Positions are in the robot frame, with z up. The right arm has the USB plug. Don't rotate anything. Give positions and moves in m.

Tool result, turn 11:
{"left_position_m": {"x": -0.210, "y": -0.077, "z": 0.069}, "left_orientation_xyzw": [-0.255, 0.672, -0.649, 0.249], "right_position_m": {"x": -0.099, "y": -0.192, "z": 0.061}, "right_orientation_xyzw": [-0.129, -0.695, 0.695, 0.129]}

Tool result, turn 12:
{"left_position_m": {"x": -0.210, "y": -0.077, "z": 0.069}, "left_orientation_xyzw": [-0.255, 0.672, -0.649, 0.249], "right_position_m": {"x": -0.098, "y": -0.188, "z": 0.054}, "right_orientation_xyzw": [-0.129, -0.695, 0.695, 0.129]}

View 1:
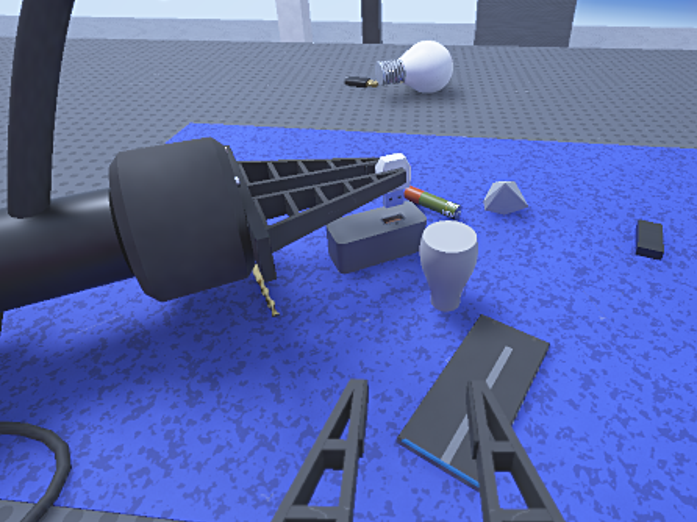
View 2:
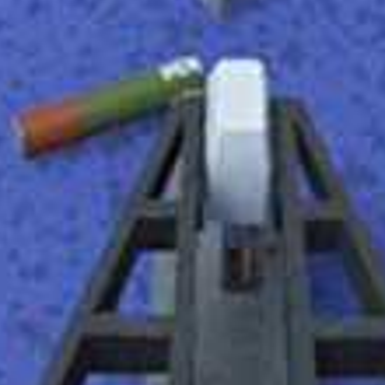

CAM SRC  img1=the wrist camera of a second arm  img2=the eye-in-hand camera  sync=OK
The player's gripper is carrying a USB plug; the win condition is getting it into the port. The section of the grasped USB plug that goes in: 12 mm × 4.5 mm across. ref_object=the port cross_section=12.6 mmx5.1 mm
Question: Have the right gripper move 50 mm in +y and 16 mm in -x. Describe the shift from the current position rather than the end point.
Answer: {"x": -0.016, "y": 0.050, "z": 0.000}
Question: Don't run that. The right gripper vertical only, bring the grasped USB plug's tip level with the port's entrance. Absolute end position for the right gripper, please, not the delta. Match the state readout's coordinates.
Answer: {"x": -0.098, "y": -0.188, "z": 0.045}
